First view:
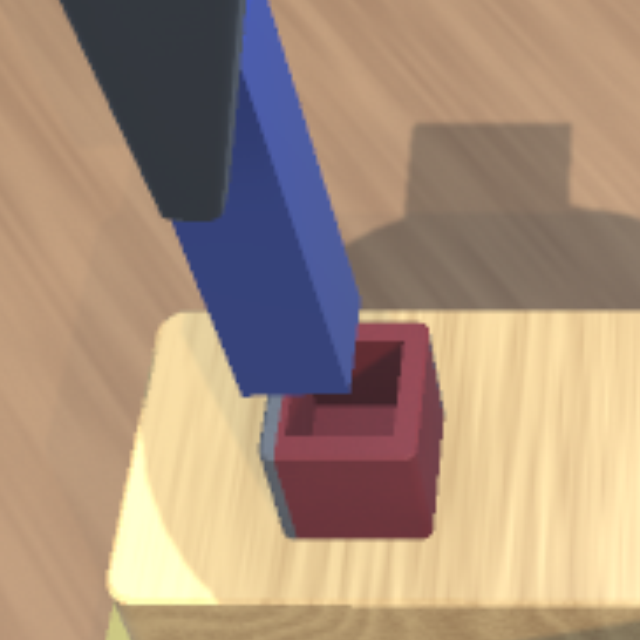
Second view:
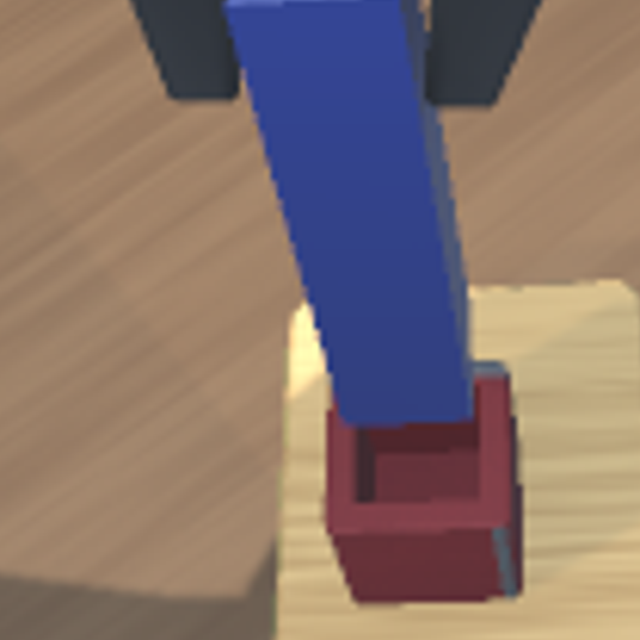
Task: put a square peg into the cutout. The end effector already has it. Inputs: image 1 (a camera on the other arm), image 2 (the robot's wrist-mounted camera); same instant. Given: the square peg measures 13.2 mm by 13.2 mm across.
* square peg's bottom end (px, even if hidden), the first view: (303, 350)
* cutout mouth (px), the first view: (345, 387)
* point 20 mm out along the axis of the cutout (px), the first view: (323, 299)
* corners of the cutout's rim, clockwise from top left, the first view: (298, 341), (403, 341), (393, 436), (284, 436)
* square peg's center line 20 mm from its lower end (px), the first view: (270, 257)
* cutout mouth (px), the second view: (417, 444)
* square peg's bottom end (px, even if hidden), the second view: (409, 370)
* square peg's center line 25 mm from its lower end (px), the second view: (377, 228)
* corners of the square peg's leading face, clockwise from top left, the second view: (352, 325), (466, 318), (467, 418), (349, 424)
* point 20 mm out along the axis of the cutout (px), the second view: (394, 351)
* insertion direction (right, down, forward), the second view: [0.14, 0.60, 0.79]
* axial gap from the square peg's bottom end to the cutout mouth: 9 mm
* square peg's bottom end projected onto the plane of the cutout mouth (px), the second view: (418, 409)
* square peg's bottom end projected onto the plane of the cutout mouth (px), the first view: (312, 387)
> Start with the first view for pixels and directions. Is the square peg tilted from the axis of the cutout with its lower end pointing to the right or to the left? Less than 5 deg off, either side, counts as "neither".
neither
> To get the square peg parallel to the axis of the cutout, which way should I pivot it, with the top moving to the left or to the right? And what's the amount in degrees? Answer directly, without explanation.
3 deg right
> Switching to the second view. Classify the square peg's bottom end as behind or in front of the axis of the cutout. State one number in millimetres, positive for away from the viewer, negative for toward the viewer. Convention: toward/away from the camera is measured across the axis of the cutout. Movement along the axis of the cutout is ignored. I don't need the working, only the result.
+4
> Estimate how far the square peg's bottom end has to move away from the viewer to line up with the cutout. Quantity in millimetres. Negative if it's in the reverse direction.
-4
